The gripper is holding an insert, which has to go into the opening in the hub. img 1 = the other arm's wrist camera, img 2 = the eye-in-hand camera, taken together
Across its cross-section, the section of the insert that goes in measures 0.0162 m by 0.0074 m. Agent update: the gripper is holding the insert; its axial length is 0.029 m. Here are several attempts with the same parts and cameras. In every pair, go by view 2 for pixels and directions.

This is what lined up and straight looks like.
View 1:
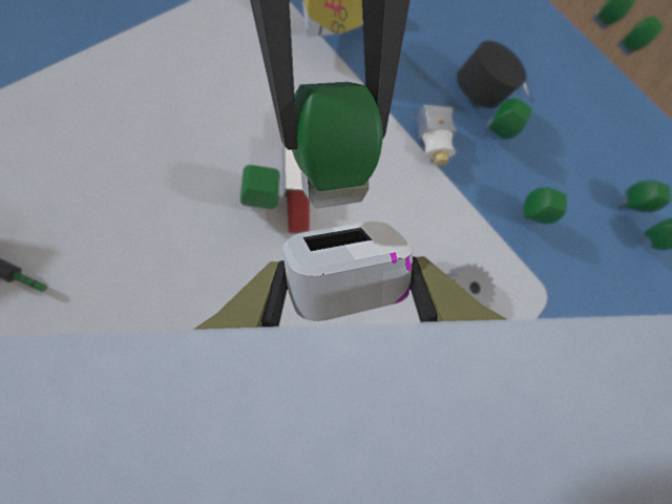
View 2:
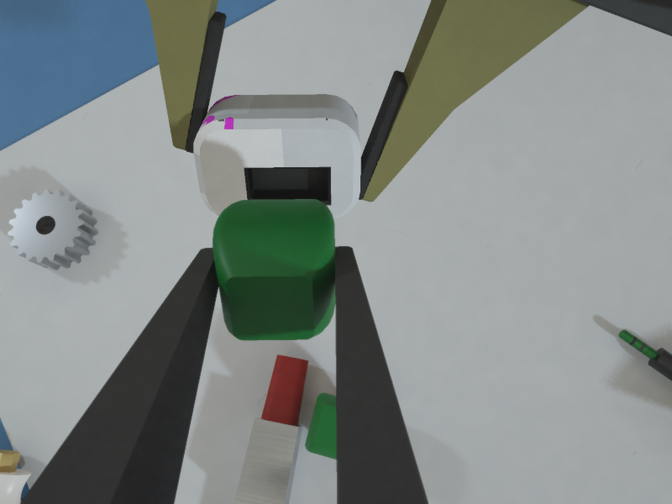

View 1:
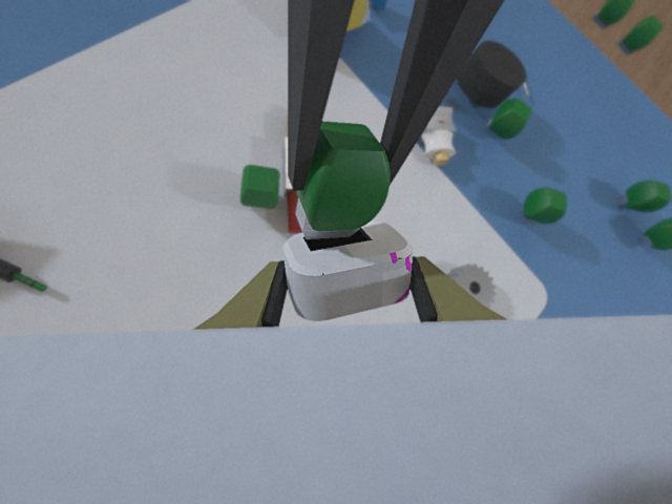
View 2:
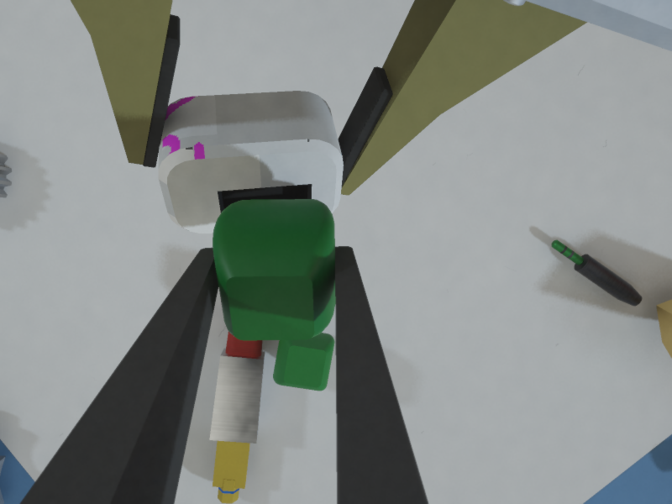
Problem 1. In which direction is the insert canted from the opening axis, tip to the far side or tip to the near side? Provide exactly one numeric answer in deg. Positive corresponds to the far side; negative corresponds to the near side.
+18
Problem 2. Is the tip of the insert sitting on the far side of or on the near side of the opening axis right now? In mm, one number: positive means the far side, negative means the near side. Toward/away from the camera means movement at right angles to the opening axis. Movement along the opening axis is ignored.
+0.2
